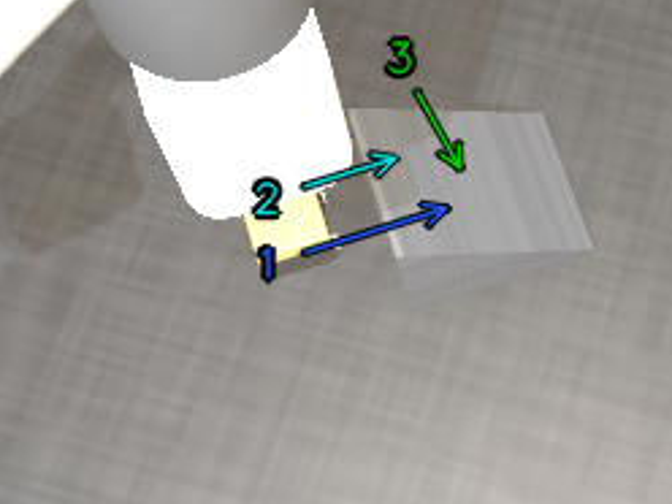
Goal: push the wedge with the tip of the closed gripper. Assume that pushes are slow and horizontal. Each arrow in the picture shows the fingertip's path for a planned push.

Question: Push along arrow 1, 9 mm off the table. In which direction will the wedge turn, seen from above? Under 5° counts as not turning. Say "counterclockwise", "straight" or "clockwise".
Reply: straight
